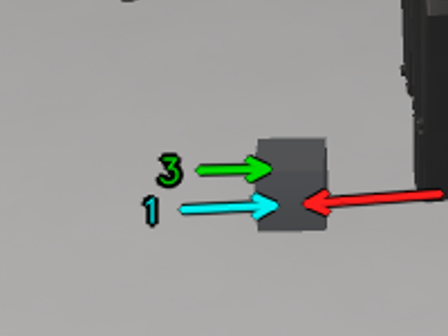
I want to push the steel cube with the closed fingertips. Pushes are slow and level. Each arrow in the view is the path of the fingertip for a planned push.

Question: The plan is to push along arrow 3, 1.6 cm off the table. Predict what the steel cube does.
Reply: It slides, and turns clockwise by about 15° (seen from above).
